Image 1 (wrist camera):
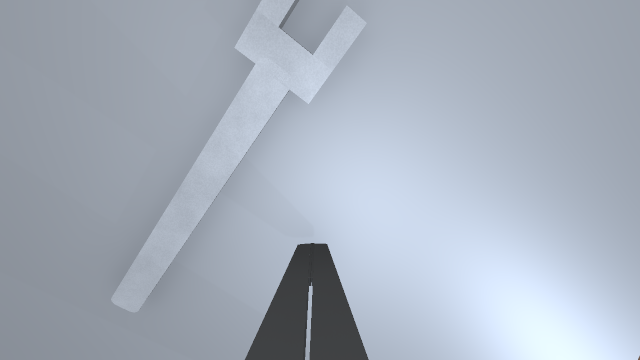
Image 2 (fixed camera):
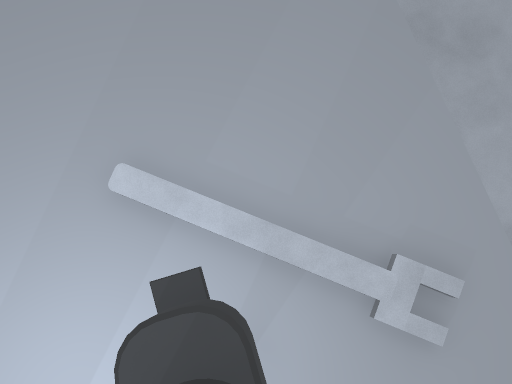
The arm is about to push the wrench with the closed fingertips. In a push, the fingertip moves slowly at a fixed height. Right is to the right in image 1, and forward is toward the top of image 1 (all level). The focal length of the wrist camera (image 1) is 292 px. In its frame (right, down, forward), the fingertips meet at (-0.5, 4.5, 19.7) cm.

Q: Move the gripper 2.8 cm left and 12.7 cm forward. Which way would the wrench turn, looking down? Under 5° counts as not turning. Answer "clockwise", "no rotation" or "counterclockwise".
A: counterclockwise

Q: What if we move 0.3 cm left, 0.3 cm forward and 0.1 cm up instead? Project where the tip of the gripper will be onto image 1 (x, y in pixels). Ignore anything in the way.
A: (307, 244)
